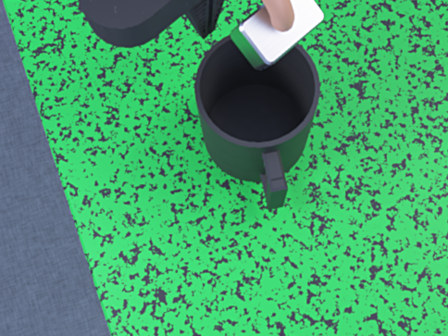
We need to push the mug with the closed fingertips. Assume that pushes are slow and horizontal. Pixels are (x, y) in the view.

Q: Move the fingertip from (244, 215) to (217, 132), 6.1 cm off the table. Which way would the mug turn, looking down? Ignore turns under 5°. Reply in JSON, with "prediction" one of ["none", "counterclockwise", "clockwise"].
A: {"prediction": "clockwise"}
